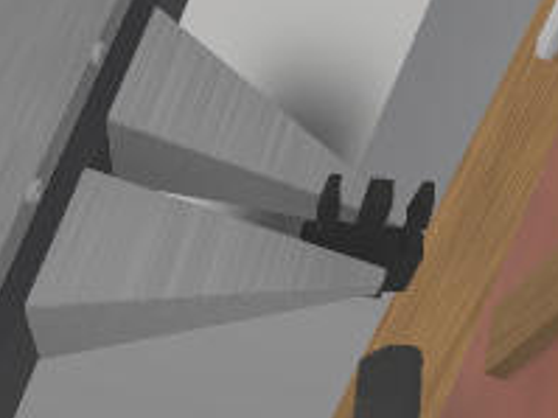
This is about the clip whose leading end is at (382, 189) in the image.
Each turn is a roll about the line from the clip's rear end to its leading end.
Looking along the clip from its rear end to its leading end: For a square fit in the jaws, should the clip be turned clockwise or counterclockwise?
counterclockwise
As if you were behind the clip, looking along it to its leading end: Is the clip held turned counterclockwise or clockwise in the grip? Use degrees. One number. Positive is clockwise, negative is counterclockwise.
12.0
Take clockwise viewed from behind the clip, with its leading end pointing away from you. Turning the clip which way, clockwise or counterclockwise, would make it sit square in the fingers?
counterclockwise
